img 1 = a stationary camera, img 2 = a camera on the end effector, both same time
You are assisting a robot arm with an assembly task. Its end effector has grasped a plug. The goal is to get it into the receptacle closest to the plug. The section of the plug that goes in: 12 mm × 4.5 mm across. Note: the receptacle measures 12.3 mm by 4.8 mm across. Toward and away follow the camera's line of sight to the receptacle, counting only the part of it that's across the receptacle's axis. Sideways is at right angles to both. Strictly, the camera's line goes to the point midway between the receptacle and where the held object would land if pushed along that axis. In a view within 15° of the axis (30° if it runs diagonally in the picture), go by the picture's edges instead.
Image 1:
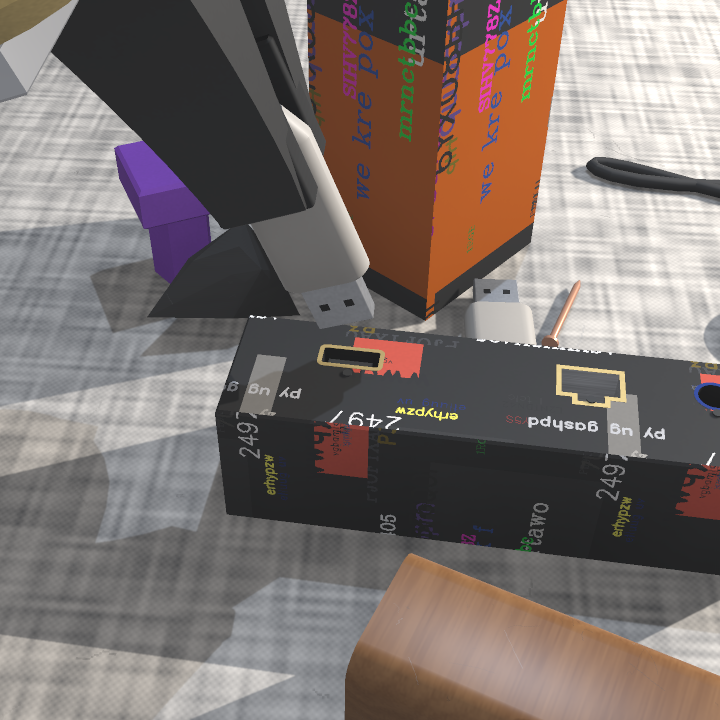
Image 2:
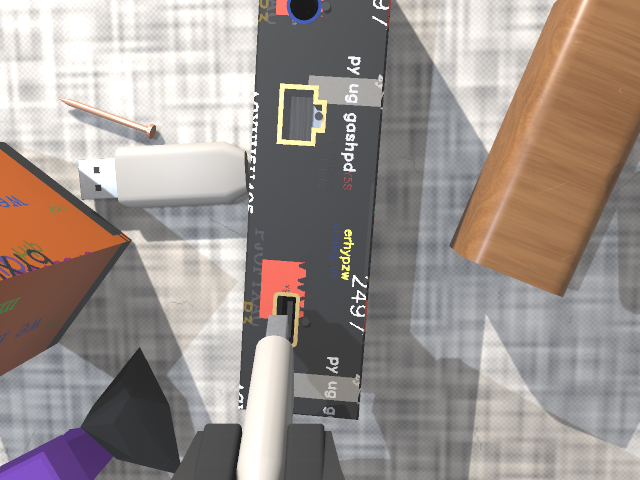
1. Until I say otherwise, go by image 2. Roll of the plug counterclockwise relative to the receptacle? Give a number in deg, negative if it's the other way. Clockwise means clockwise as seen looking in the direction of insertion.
3
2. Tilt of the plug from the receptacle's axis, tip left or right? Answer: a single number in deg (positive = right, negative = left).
-12
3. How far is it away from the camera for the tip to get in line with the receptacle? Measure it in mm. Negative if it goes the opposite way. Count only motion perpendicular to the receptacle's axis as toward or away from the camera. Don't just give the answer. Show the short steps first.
Image 2: tip at [279, 335], receptacle at [285, 319]
Image 1: tip at [347, 317], receptacle at [351, 357]
Let g be the gap along the axis, d the offset away from image 2's camera, and s the offset to the right in image 2
s ≈ 0.3 mm
In image 2 it looks 3.9 mm out along the axis: 0.28 g + 0.96 d = 3.9
In image 1 it looks 8.4 mm out along the axis: 0.74 g + 0.34 d - 0.58 s = 8.4
Solving: g = 11.2 mm, d = 0.8 mm
Final answer: -0.8
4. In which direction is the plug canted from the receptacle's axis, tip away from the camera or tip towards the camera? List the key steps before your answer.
Tip at [279, 335]
30 mm back along its center line: [269, 430]
If it were straight, that would be at [257, 381]
The difference has a component of 43.2 px away from the camera
At about 5.09 px/mm, that's 43.2 / 5.09 = 8.5 mm
Its tail end leans asin(8.5 / 30) = 16° that way, so its tip points towards the camera
Final answer: Towards
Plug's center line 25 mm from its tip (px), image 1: [303, 226]
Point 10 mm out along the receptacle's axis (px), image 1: [351, 322]
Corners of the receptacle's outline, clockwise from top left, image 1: [324, 347], [380, 353], [377, 367], [321, 361]
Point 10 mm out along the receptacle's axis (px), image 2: [280, 330]
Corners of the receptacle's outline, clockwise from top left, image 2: [277, 295], [296, 296], [293, 343], [274, 342]
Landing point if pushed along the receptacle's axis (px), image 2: [285, 323]
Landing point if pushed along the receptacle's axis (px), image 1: [347, 356]
